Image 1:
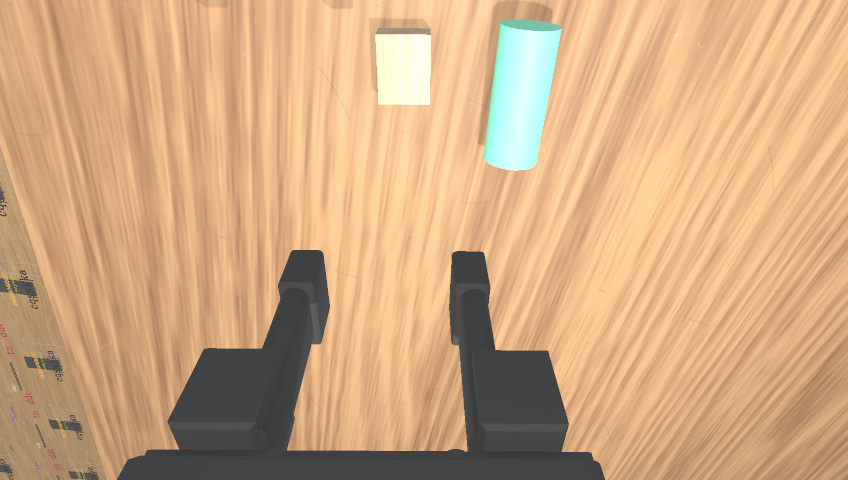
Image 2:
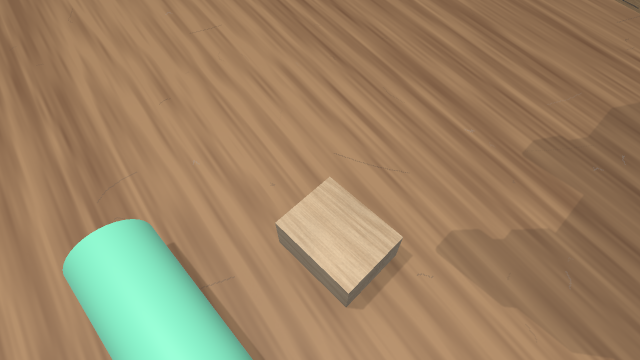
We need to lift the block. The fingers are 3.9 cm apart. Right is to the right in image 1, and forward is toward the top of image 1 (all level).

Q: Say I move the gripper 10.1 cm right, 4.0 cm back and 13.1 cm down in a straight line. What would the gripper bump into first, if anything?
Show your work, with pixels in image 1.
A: Path of the gripper's tip: (388, 280) to (577, 195)
Height above the table: 20.6 cm to 7.5 cm
Nothing is in the way.
Answer: Nothing
